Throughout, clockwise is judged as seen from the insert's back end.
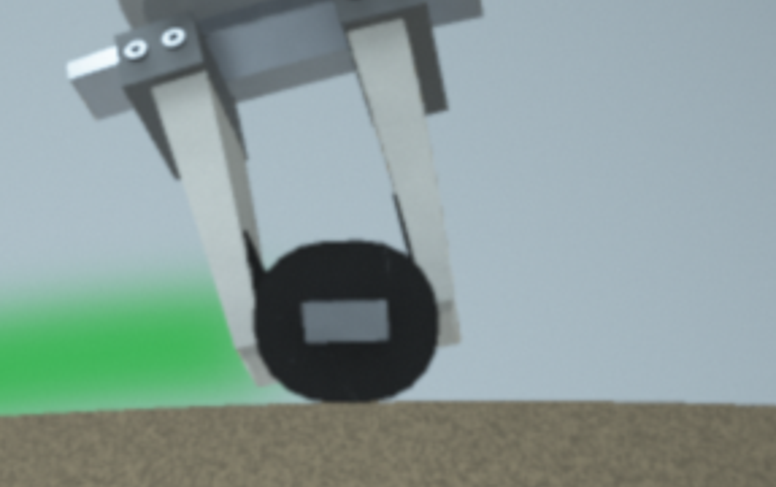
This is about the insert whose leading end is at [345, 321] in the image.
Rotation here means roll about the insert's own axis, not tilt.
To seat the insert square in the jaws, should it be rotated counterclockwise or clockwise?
Clockwise

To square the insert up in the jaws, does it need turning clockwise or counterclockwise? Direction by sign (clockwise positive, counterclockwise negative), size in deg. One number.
11
